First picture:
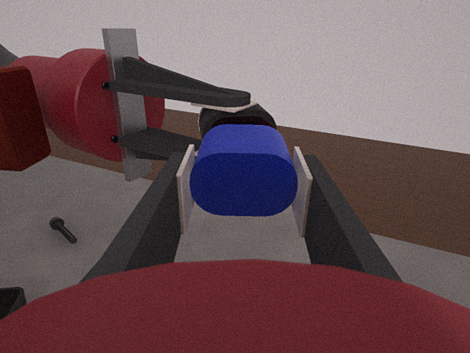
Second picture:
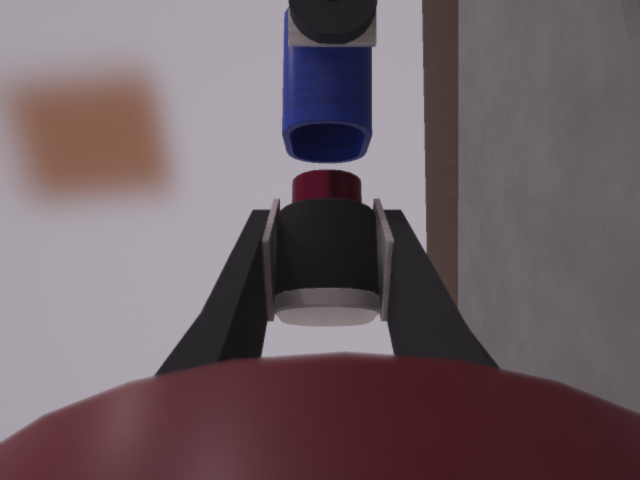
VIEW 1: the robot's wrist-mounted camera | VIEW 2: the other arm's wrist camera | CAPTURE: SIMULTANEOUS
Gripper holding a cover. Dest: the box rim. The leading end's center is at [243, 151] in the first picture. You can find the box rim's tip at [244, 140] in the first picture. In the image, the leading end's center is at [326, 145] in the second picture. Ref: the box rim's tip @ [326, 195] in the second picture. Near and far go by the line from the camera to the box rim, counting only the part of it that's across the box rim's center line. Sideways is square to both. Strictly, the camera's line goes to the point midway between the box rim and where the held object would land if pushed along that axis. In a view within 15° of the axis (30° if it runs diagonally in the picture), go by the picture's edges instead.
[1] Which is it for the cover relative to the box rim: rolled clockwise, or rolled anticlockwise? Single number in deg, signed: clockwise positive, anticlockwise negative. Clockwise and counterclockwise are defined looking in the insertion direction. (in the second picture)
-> 0
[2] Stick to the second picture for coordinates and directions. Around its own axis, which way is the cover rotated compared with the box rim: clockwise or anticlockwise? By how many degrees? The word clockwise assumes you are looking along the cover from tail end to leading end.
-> 0 deg
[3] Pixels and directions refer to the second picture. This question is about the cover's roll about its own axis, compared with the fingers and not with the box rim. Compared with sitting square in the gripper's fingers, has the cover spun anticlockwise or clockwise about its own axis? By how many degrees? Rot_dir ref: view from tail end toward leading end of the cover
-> 0 deg
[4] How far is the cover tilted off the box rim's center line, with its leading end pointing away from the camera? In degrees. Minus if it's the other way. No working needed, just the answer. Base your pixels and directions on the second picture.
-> +12
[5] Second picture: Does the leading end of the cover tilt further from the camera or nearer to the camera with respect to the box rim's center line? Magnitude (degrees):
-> further, 12 deg
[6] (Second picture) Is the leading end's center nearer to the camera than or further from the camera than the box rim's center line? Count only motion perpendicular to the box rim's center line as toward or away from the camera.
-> nearer
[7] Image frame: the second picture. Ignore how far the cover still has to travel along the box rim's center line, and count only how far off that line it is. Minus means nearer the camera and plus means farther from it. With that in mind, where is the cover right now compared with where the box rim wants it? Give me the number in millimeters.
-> -3.4 mm
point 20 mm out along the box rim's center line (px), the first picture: [253, 155]
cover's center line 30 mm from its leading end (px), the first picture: [243, 181]
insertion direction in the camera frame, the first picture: [-0.19, -0.43, 0.88]
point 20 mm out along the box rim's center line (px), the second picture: [326, 135]
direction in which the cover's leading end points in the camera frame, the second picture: [-0.01, 1.00, -0.10]
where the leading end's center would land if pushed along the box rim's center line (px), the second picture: [326, 190]
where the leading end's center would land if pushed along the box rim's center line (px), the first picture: [237, 141]
